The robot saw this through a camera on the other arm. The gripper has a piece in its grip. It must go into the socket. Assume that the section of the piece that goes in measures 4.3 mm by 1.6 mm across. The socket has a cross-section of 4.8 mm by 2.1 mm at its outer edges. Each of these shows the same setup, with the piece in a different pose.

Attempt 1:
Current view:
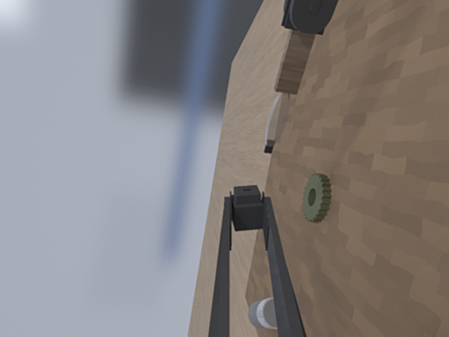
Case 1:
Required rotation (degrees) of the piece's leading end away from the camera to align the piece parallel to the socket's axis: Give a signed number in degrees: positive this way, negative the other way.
-6
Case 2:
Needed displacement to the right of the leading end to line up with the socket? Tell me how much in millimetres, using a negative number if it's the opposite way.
-11
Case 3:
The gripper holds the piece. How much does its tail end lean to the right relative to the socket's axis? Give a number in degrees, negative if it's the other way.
12
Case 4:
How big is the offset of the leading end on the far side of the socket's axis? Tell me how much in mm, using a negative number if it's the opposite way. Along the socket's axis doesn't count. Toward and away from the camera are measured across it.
2
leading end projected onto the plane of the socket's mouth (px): (265, 189)

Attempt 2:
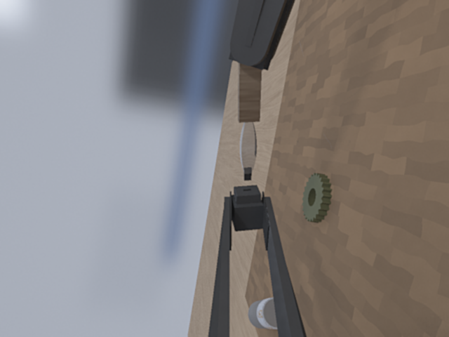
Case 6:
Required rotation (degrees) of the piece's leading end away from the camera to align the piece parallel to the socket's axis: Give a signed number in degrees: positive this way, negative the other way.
0
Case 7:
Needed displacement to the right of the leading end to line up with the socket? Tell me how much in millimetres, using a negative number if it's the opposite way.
0
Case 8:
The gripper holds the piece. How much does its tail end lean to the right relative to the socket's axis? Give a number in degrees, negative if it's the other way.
0
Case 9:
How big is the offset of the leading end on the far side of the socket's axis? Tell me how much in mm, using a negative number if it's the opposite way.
0
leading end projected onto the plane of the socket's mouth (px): (247, 189)

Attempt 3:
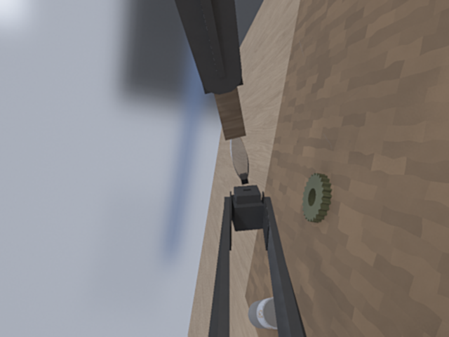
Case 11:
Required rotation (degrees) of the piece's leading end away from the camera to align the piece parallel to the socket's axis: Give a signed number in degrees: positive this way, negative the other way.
-17
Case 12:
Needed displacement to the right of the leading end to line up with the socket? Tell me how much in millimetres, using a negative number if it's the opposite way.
1
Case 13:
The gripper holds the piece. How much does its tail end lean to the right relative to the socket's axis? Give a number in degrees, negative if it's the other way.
-9
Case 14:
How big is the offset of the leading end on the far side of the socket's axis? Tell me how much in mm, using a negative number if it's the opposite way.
3
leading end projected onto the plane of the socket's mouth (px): (245, 187)

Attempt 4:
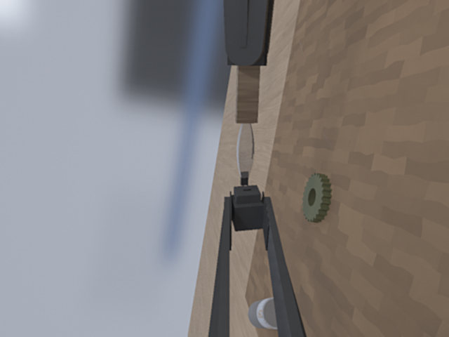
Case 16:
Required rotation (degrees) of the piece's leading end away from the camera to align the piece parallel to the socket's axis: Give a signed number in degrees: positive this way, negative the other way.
7
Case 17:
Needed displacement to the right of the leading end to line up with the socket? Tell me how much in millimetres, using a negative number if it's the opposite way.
2
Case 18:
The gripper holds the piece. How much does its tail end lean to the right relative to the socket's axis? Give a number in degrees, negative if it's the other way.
1
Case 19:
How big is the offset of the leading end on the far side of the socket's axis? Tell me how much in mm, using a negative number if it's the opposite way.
-6
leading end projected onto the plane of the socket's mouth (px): (244, 194)

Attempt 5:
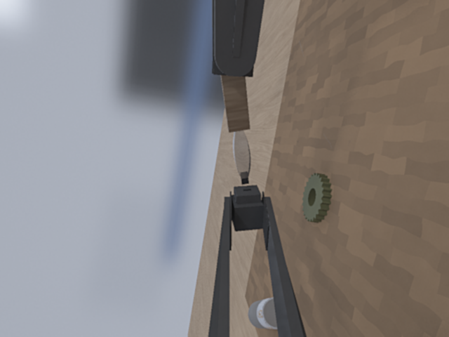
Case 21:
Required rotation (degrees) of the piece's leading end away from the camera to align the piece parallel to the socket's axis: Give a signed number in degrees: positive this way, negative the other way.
-9
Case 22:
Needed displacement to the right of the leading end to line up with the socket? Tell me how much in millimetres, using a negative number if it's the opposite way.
1
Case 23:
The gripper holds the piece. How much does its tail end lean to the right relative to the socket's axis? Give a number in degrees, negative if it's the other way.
-6
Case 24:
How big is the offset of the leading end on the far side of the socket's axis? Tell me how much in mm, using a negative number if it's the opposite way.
0
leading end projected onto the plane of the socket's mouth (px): (245, 190)

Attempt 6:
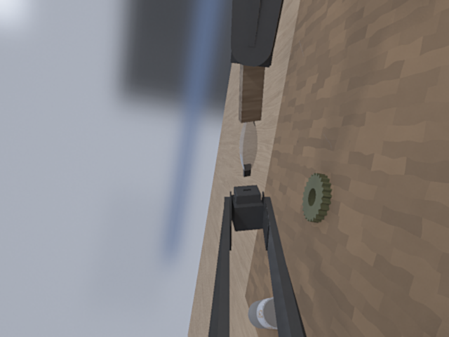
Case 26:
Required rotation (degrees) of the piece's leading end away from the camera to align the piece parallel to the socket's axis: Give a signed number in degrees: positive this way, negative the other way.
-8
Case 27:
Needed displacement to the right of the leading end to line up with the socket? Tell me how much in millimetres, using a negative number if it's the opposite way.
0
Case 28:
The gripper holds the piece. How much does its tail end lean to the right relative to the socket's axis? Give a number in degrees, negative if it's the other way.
2
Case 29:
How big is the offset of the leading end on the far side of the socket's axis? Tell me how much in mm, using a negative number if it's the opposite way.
2
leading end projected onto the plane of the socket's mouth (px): (246, 188)

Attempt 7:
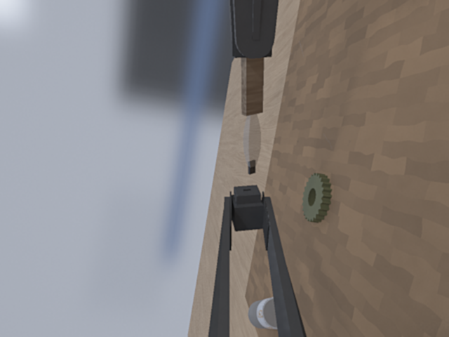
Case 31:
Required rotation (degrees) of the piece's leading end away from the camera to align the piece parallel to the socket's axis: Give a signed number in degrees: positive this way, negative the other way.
0
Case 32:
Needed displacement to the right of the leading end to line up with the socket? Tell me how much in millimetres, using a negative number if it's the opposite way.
-2
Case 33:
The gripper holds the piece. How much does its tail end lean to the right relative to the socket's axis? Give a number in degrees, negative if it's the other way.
-1
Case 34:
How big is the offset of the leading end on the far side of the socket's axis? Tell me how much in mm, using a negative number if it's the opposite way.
2
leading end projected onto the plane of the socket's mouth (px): (251, 188)

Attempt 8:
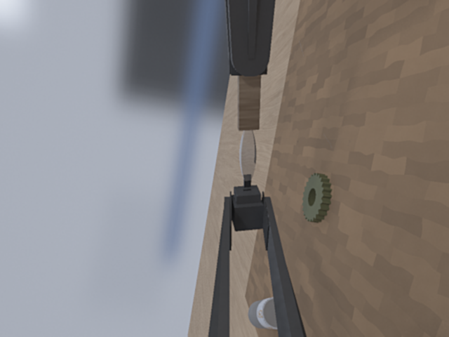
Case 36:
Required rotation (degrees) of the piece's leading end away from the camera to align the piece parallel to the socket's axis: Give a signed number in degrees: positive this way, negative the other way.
0
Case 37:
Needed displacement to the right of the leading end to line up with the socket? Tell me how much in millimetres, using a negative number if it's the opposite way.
0
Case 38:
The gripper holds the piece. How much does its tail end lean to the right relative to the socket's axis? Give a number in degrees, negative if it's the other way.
0
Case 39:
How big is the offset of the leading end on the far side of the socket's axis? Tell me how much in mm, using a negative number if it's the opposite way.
0
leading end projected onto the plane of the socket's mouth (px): (247, 189)
